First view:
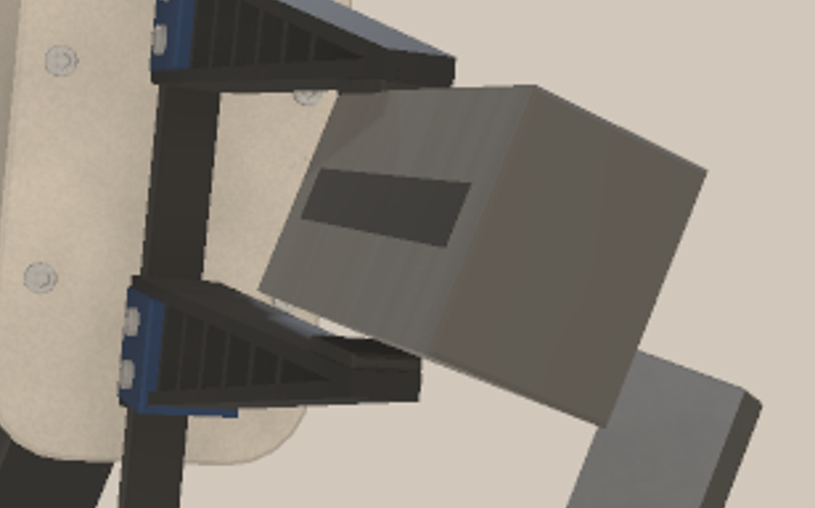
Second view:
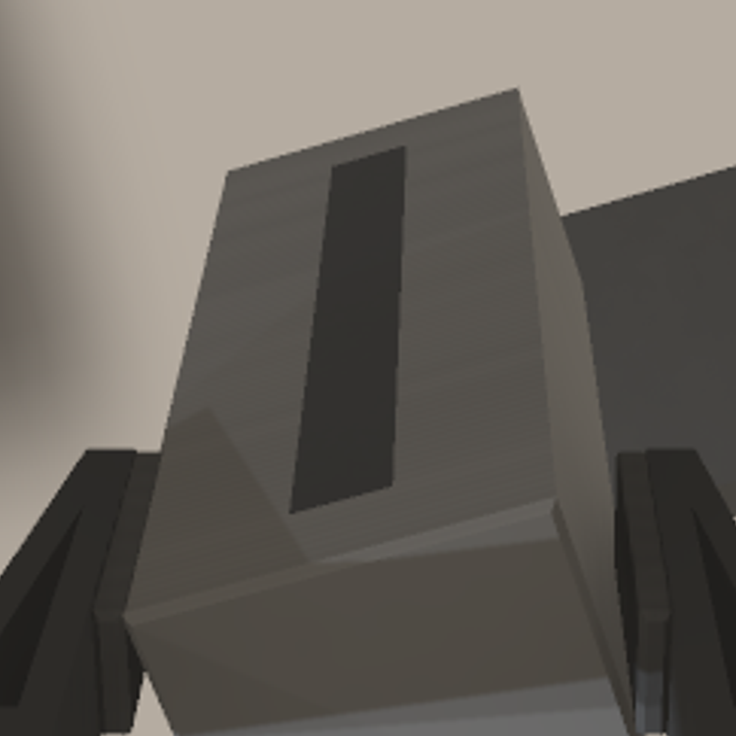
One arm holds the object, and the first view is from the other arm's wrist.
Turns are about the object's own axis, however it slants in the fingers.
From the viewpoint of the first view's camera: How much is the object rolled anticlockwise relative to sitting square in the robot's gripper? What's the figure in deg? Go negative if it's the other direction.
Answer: -17
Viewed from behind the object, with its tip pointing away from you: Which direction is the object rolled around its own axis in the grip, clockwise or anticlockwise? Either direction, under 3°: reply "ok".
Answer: anticlockwise
